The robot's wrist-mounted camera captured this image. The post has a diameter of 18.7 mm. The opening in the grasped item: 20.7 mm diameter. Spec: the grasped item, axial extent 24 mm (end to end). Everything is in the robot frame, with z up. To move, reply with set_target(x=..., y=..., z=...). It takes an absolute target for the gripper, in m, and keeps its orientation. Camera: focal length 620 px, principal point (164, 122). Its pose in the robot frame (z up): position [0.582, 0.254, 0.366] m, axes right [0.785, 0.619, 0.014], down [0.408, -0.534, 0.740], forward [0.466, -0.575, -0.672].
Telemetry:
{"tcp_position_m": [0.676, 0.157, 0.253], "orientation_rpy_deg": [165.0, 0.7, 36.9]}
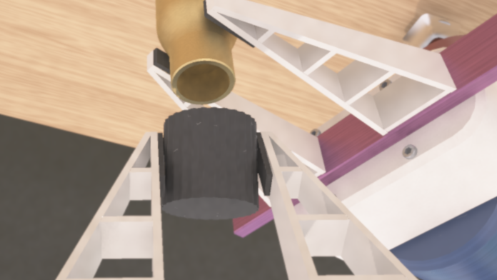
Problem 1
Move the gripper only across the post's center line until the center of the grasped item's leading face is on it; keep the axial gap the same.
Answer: set_target(x=0.672, y=0.160, z=0.253)
